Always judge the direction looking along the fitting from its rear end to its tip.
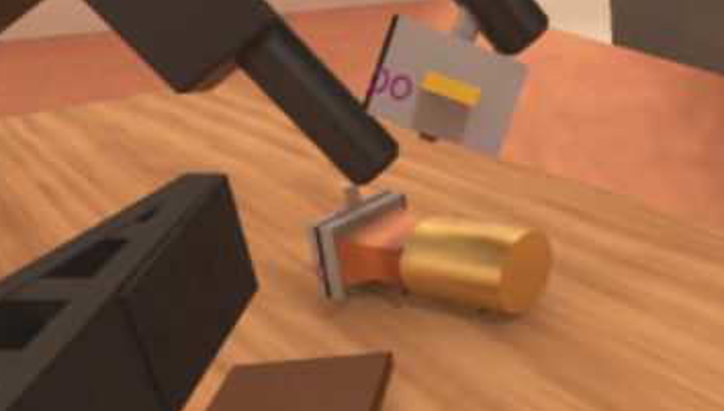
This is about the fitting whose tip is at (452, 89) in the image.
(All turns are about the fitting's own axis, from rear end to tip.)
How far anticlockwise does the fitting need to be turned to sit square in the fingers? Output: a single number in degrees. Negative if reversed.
30
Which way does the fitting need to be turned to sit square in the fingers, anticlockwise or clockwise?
Anticlockwise
